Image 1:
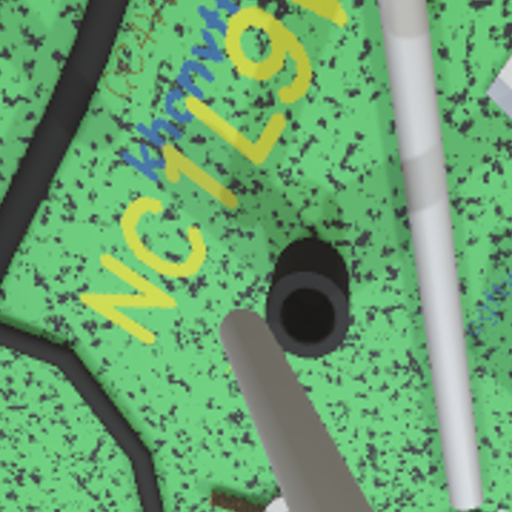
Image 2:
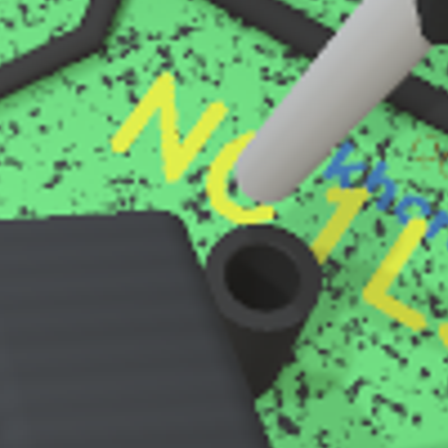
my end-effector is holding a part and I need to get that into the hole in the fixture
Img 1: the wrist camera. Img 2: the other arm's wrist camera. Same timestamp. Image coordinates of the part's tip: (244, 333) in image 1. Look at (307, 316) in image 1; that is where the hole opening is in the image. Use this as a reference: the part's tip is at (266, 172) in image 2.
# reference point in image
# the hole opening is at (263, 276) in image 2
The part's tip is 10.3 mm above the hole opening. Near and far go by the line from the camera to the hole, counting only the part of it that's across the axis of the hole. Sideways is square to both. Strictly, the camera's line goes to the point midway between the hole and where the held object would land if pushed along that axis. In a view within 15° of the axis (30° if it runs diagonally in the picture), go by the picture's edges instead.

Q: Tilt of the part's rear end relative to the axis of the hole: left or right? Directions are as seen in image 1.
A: right
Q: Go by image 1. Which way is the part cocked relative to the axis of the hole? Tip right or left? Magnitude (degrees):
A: 12° left
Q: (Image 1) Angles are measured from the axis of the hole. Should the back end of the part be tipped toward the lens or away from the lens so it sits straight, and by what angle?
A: Away from the lens, 4°
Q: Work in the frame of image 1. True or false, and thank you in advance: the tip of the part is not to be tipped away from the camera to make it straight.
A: True
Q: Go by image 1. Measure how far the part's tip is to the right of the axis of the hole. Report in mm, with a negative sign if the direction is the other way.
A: -11
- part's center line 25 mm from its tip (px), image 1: (265, 376)
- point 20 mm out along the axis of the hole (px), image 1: (304, 348)
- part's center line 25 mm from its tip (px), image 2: (309, 123)
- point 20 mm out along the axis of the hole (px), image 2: (291, 214)
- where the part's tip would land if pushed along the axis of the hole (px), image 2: (253, 204)
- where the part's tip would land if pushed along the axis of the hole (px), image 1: (248, 317)
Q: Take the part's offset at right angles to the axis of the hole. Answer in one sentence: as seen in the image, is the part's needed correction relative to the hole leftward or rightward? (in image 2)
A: Its needed correction is rightward.
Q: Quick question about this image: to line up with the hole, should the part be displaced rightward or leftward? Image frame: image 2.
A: It should be displaced rightward.
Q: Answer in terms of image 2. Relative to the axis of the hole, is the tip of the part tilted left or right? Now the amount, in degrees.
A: 6° left
